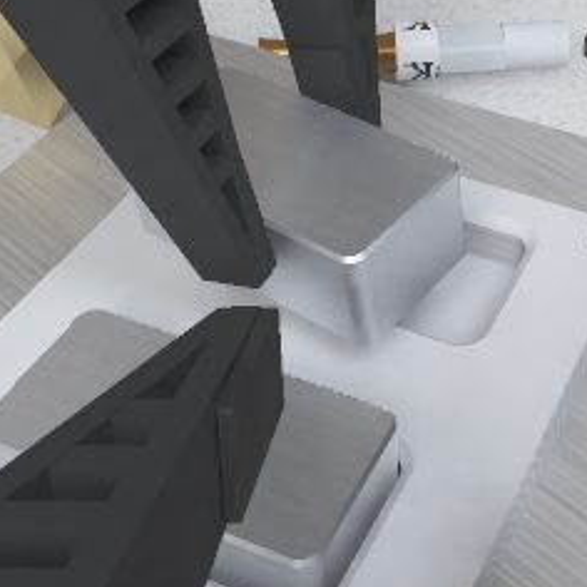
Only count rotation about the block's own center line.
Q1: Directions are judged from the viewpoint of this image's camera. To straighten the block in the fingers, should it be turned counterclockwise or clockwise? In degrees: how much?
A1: 14° counterclockwise
